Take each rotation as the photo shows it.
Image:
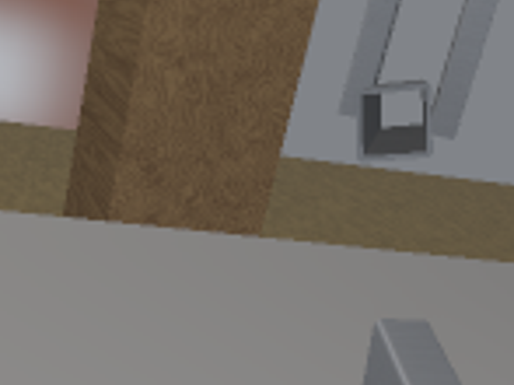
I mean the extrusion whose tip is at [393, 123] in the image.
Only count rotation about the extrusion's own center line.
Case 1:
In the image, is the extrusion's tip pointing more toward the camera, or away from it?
toward
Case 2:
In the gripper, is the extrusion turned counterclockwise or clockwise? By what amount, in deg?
counterclockwise, 18 degrees
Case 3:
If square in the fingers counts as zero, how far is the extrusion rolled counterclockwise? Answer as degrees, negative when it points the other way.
+18
